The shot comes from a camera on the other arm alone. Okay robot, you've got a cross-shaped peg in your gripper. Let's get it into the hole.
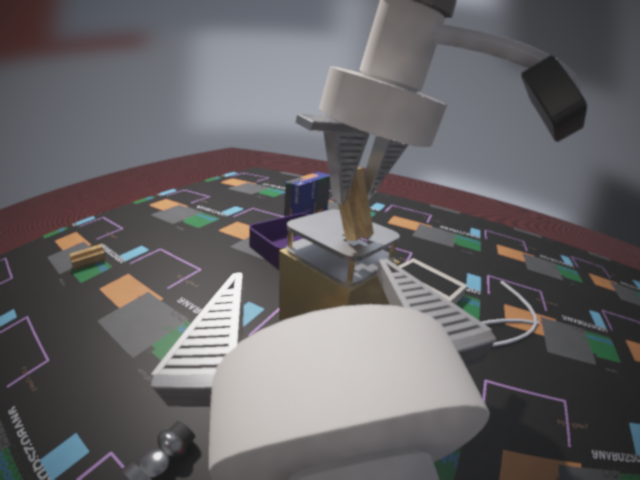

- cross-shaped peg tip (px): (359, 237)
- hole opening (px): (357, 238)
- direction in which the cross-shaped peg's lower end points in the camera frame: [0.21, 0.95, 0.25]
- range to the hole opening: 25.0 cm
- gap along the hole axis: 4 mm
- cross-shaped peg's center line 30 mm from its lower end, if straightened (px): (364, 201)
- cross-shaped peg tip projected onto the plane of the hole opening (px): (358, 241)

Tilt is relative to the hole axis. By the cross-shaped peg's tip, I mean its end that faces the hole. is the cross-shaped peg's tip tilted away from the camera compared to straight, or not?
no

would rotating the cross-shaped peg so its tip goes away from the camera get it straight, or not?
yes

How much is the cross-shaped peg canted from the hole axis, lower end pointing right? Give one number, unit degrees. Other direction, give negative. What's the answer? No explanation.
18

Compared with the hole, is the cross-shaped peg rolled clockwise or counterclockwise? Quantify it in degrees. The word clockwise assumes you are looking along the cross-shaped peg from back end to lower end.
counterclockwise, 4°
